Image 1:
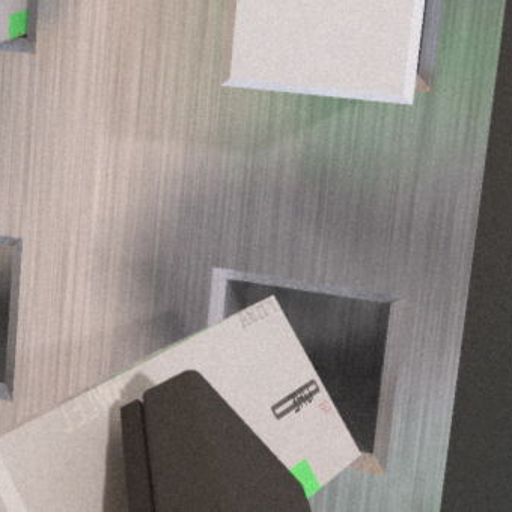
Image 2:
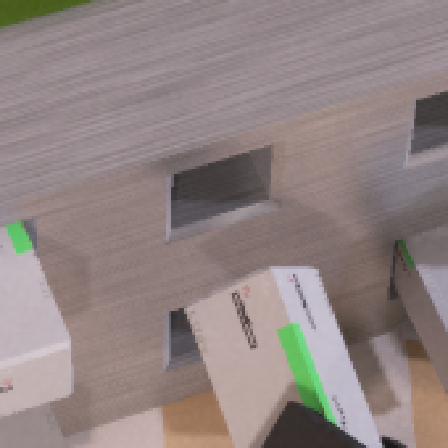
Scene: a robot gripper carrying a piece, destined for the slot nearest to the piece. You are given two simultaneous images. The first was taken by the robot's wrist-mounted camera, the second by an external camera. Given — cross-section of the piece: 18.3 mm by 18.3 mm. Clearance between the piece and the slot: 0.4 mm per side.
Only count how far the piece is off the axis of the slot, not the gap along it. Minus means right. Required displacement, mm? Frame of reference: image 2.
-2.7 mm
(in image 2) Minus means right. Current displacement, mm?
2.7 mm
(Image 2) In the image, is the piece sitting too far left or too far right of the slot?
Left
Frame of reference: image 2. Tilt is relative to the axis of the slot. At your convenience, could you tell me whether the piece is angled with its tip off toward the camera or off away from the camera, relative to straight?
Toward
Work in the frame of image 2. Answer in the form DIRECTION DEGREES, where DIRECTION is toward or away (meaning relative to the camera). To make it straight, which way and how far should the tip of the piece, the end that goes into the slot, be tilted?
away 18.4
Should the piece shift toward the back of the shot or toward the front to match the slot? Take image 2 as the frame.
Toward the front
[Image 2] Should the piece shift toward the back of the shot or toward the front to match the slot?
Toward the front
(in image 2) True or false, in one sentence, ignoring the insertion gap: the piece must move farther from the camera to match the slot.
False, it must not move farther from the camera.
